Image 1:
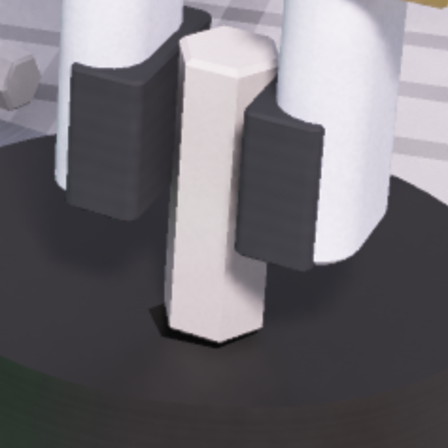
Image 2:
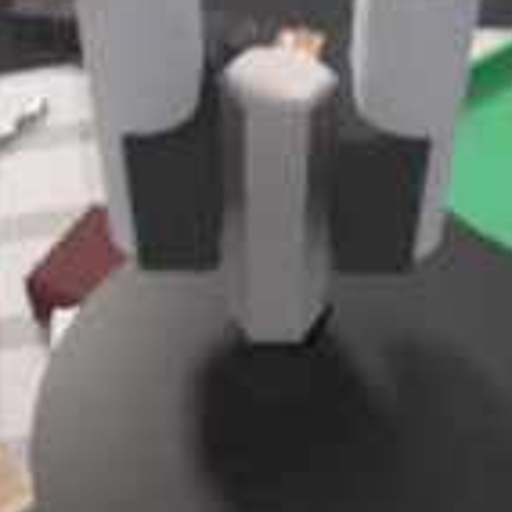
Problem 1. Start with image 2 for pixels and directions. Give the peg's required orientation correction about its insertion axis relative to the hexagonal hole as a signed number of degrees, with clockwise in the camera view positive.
-7.2°
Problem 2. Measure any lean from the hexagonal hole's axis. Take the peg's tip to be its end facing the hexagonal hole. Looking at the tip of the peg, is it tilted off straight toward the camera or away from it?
Toward
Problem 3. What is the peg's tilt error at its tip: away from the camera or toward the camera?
The tip is off by 4.6° toward the camera.
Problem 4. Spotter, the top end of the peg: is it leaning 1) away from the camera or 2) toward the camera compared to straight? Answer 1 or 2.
1
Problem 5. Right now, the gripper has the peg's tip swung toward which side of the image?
Right
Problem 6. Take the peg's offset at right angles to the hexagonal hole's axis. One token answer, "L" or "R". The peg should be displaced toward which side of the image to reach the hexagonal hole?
R
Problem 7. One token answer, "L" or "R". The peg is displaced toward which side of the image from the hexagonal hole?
L
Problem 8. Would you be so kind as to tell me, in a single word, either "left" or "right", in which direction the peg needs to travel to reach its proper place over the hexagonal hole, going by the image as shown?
right
